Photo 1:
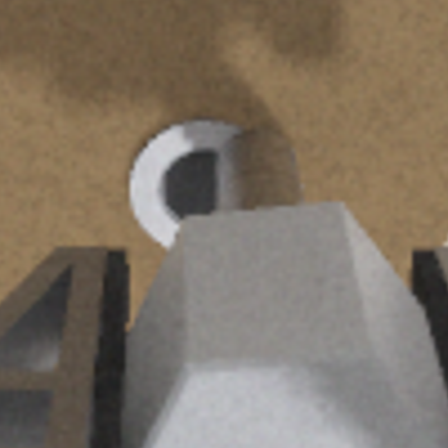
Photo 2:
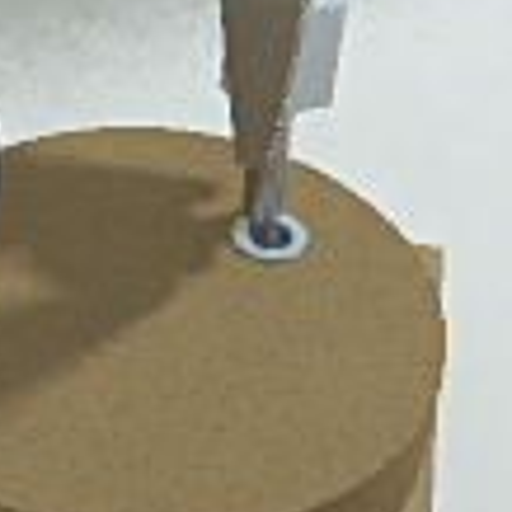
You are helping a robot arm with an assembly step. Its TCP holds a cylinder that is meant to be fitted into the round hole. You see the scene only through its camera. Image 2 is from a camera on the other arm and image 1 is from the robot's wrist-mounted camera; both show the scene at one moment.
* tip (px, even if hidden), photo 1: (256, 161)
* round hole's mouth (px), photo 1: (203, 190)
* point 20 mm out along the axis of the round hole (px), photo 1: (207, 295)
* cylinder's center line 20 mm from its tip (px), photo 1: (267, 264)
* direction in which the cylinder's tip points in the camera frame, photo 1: [0.00, -0.44, 0.90]
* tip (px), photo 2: (260, 214)
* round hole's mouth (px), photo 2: (270, 234)
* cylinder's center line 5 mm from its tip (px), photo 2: (263, 193)
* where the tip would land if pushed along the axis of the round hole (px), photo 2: (260, 215)
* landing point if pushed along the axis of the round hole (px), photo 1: (256, 161)

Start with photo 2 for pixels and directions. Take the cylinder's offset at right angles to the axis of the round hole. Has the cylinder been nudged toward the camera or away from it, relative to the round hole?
Away from it

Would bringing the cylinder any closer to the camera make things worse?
No

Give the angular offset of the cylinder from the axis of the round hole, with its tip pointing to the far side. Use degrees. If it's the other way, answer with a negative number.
0

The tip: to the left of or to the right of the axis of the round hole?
left

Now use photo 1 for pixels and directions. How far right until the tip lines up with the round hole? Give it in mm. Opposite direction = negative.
-4.9
